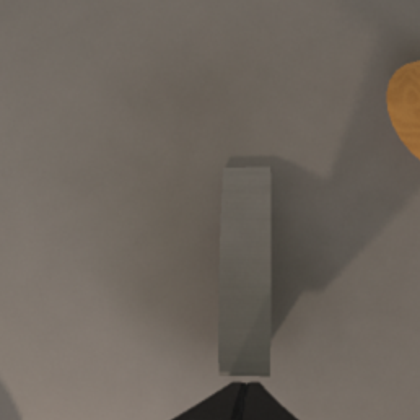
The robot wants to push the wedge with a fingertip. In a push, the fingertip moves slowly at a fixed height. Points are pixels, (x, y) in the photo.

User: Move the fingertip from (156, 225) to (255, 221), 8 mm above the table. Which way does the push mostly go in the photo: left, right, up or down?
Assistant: right

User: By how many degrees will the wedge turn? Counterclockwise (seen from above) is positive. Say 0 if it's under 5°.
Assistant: -29
